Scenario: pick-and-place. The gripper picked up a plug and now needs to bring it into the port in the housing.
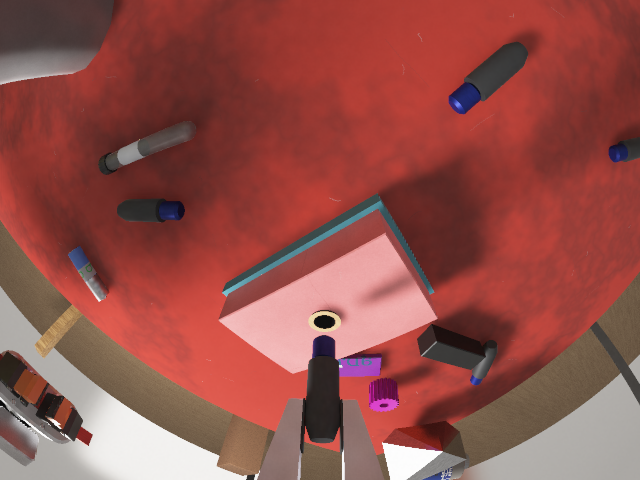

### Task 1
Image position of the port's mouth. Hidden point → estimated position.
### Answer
[324, 322]
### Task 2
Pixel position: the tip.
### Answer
[324, 339]
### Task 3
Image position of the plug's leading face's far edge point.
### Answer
[324, 343]
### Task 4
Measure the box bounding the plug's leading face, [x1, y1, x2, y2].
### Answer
[316, 335, 332, 343]
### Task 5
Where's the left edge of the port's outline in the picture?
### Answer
[313, 321]
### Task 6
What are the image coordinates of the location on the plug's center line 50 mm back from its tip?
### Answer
[322, 439]
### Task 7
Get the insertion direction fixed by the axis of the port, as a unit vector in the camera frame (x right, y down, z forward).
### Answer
[0.01, -0.53, 0.85]
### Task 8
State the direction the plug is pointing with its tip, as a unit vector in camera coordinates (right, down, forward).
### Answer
[0.01, -0.53, 0.85]
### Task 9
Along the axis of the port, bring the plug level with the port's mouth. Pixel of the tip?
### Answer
[324, 321]
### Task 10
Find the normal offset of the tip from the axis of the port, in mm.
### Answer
0.1 mm
